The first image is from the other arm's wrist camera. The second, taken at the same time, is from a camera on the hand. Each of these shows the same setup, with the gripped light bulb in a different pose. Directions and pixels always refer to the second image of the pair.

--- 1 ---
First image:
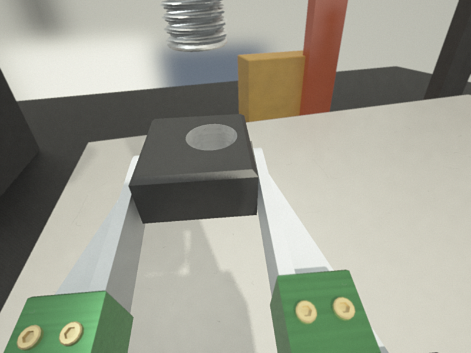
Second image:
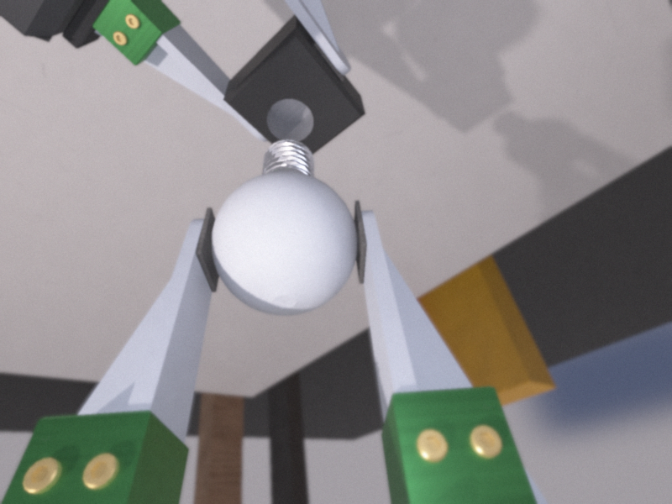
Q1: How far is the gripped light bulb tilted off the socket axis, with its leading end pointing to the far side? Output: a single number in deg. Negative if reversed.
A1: 0

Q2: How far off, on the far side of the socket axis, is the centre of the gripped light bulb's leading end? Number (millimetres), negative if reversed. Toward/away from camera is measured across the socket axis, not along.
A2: -2

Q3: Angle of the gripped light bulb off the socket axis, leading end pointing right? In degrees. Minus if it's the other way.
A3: 0
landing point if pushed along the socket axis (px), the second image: (290, 117)

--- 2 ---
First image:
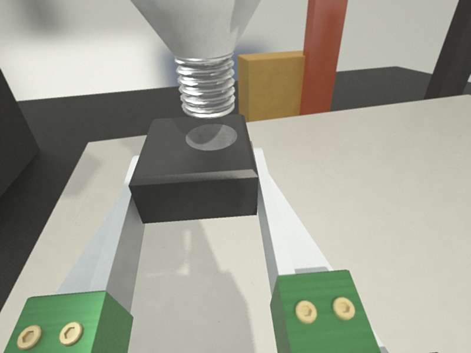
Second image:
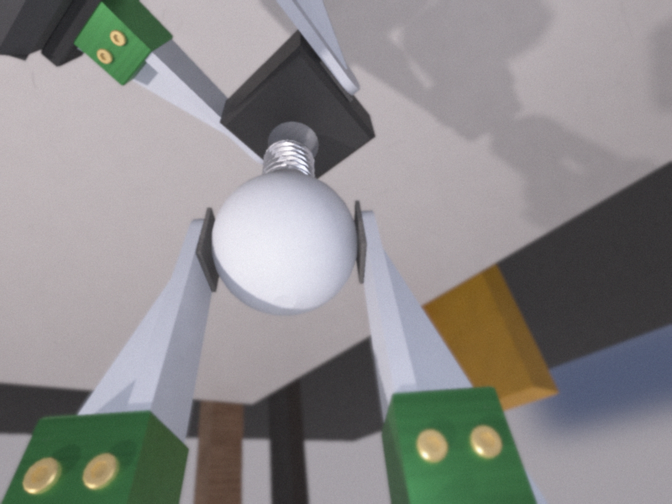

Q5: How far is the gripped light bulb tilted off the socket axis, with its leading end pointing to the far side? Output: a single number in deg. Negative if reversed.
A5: 0

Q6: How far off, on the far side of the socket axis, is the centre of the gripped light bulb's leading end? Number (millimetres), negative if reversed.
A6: -1

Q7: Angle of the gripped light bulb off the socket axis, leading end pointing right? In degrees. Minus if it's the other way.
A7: 0
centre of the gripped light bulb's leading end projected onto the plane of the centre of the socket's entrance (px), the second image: (289, 142)
